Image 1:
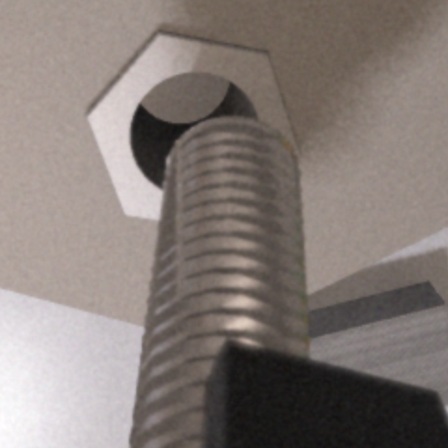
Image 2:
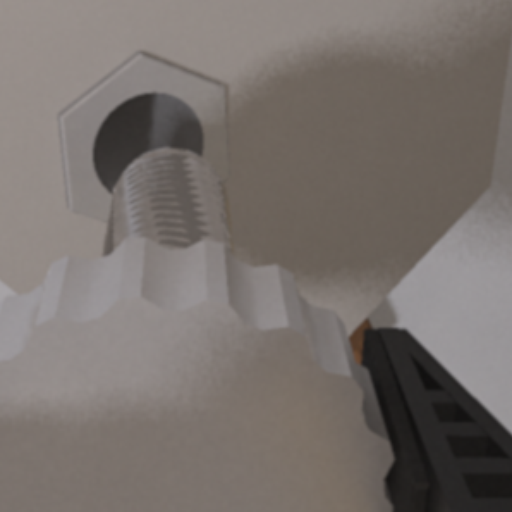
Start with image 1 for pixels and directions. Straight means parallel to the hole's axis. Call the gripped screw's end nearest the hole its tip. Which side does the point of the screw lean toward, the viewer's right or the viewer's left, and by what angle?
The viewer's right, 12°
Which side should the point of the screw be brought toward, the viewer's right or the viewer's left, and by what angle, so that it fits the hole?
The viewer's left, 12°
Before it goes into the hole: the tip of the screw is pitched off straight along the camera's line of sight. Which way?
Toward the lens
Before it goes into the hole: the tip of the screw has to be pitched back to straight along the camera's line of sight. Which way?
Away from the lens
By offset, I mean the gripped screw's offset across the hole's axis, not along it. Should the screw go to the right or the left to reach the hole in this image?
The left
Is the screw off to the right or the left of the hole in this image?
The right
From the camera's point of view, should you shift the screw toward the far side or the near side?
The near side
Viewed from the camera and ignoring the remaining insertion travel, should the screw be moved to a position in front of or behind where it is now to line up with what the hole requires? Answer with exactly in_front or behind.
in_front
